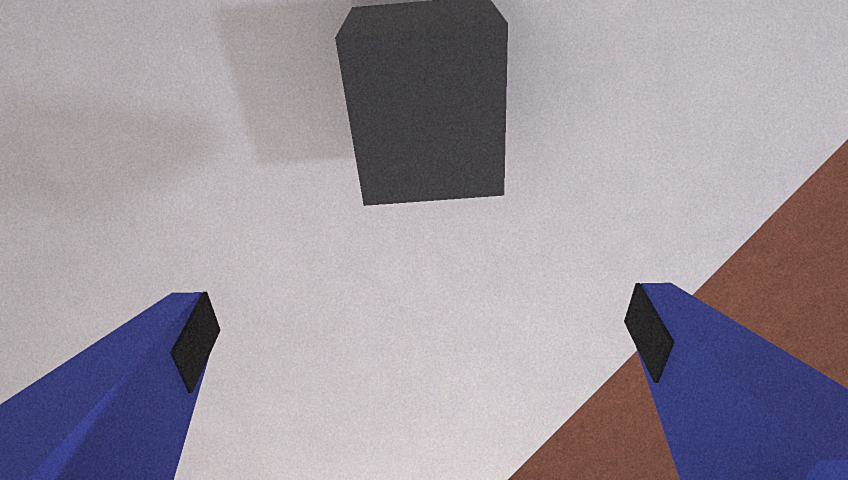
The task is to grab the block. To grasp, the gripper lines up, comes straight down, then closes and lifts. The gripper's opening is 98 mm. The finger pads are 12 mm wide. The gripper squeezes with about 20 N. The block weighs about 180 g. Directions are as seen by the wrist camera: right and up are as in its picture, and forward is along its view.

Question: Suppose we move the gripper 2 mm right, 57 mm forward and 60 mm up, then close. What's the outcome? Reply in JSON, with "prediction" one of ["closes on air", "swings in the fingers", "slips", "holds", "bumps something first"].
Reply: {"prediction": "closes on air"}

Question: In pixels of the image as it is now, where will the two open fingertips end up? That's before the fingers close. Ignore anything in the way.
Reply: (288, 116) and (565, 111)

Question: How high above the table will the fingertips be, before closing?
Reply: 58 mm
